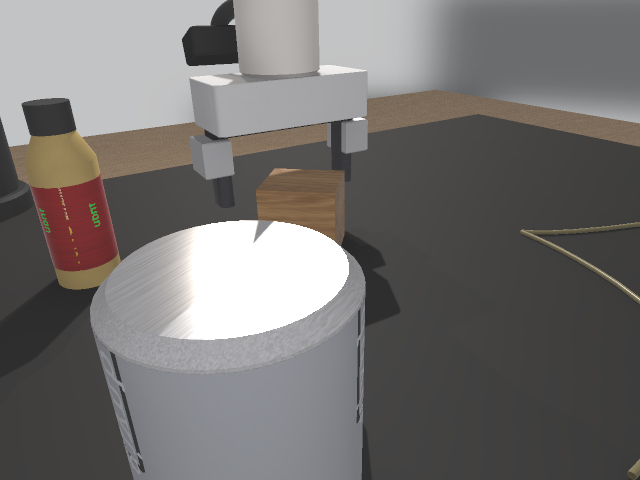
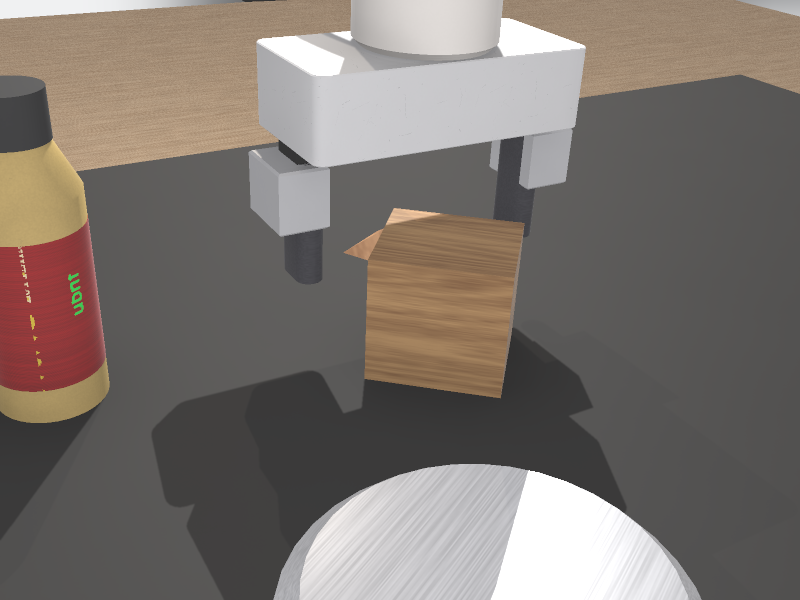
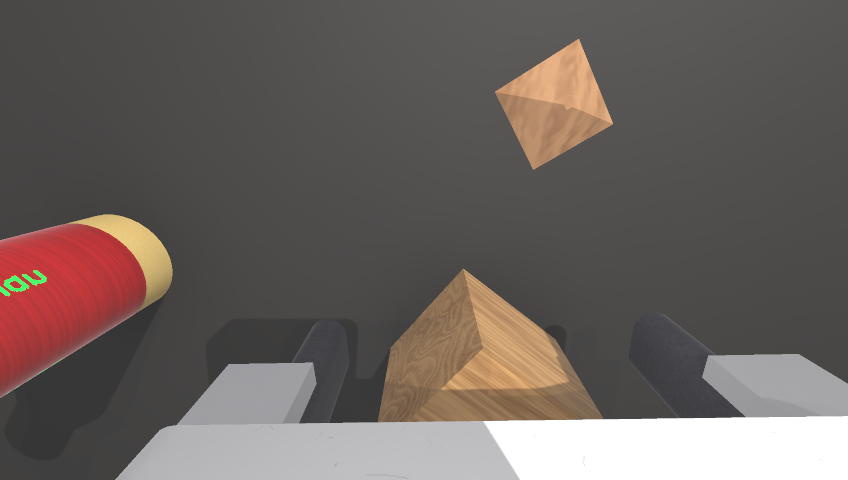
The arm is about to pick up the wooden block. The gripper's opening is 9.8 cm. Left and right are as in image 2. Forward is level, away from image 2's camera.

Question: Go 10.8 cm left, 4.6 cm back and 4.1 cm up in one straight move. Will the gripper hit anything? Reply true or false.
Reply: true
